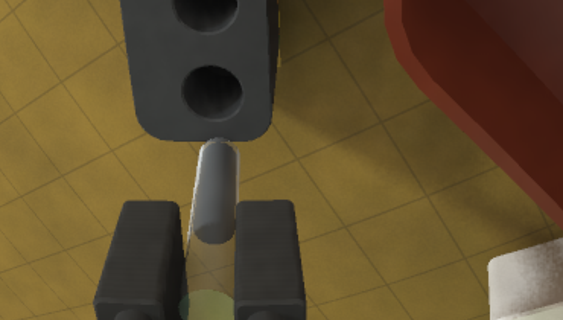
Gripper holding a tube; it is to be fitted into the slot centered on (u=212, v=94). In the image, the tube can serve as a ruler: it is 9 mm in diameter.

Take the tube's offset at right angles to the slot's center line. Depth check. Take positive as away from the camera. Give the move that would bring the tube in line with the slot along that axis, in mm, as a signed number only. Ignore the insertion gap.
-13.8
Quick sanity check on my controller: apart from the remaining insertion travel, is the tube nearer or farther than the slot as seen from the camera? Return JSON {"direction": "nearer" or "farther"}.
{"direction": "farther"}
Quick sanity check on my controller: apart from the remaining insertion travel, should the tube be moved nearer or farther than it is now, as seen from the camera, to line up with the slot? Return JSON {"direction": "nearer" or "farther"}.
{"direction": "nearer"}
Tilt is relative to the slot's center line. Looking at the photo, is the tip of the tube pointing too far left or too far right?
It's pointing too far left.
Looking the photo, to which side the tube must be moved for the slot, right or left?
Left
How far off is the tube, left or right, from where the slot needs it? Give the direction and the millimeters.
4.8 mm right
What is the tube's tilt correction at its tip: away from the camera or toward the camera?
The tip needs 5° toward the camera.
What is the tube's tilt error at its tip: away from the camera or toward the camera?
The tip is off by 5° away from the camera.
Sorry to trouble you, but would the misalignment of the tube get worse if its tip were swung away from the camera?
Yes
